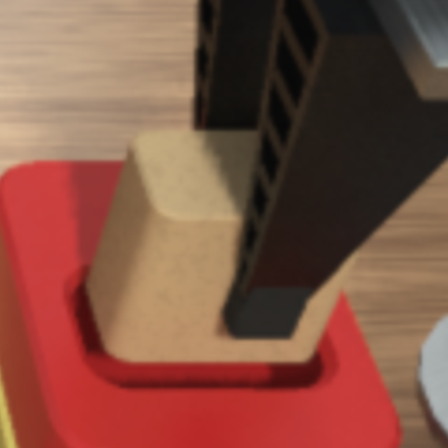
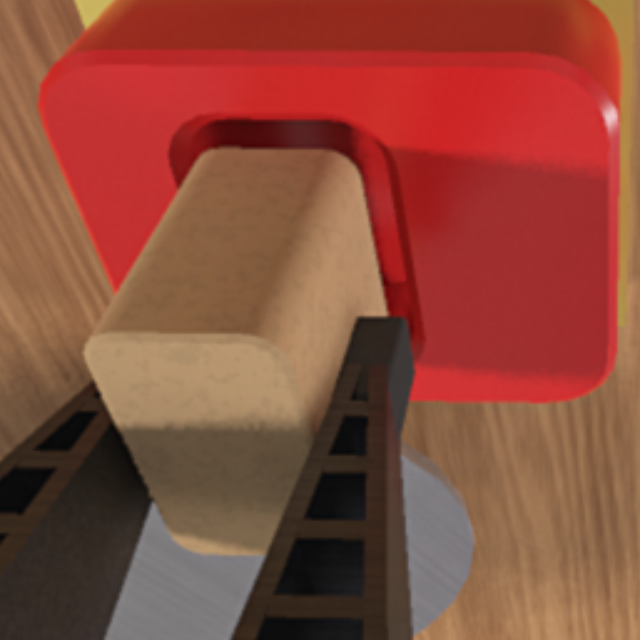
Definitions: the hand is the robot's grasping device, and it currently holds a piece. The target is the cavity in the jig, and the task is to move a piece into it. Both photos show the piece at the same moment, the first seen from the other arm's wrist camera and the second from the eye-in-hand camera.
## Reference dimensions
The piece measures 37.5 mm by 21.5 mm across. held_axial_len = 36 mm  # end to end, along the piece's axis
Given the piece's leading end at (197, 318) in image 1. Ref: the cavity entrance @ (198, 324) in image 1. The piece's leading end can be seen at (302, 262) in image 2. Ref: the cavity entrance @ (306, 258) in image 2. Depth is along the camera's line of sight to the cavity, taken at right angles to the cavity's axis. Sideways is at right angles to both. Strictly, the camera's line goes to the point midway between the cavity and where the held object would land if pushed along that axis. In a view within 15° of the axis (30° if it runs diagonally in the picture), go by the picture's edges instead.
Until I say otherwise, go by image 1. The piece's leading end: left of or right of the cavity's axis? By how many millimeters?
left, 0.6 mm
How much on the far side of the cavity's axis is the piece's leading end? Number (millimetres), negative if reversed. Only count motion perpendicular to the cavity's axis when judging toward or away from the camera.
-0.3
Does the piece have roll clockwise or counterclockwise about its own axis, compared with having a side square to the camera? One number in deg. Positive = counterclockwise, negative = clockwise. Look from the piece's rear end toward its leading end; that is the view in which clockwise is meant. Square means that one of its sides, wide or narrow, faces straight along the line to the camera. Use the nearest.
29
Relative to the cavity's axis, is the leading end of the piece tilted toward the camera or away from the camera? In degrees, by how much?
0°
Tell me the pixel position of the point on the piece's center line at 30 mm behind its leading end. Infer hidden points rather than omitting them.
(243, 198)
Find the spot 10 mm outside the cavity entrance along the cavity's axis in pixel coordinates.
(213, 287)
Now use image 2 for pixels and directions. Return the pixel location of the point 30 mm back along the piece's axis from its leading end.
(239, 420)
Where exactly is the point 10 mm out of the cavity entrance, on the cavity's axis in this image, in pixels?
(288, 304)
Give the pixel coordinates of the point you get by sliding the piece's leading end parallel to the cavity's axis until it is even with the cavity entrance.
(305, 254)
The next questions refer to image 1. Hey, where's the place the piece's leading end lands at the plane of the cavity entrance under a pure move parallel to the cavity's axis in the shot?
(194, 324)
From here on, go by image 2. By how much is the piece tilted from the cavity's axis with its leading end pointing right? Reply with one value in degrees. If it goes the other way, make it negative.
0
